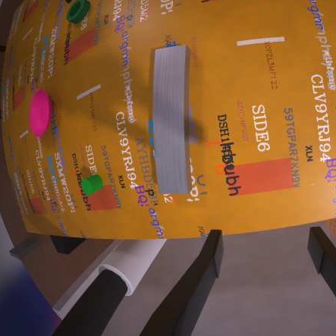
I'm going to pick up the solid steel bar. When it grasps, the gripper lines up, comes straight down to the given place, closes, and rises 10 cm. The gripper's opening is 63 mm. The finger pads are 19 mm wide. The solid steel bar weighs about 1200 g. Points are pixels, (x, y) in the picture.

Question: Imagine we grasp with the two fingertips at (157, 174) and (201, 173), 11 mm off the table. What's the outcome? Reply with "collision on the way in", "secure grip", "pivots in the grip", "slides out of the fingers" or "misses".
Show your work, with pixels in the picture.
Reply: Way in: clear.
The fingers overlap it by 8 mm from their tips.
Width at the pads: 42 mm
Once gripped, the pads press on it head-on.
Weight: about 1200 g
Center of mass: (170, 119), 71 mm horizontally from the middle of where it's gripped
That's more twist than the pads can resist.
Answer: pivots in the grip
